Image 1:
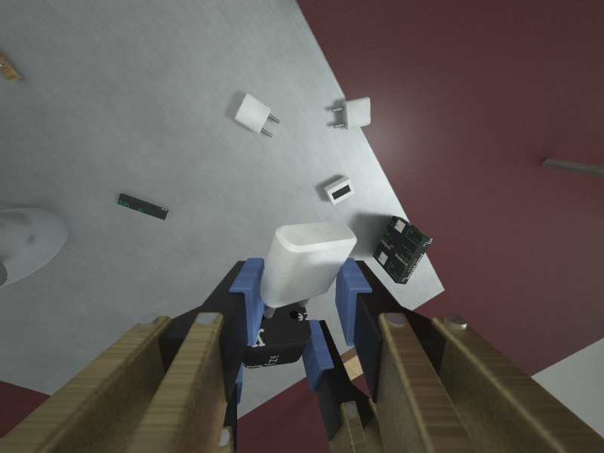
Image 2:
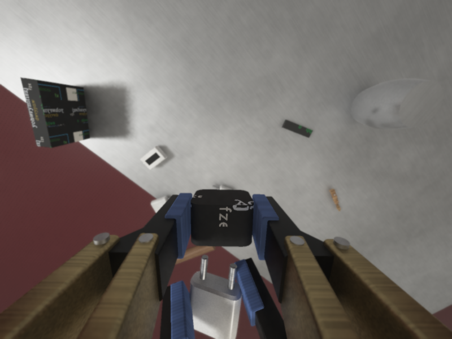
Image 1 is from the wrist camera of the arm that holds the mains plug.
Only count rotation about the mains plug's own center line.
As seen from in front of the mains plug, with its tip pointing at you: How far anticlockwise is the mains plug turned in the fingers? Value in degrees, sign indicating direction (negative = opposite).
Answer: -29
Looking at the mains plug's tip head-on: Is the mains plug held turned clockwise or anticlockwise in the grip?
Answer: clockwise
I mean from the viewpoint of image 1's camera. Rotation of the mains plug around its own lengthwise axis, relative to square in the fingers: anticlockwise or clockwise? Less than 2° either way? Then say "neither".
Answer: anticlockwise
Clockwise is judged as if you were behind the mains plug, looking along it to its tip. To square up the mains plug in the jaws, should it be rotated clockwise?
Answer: yes
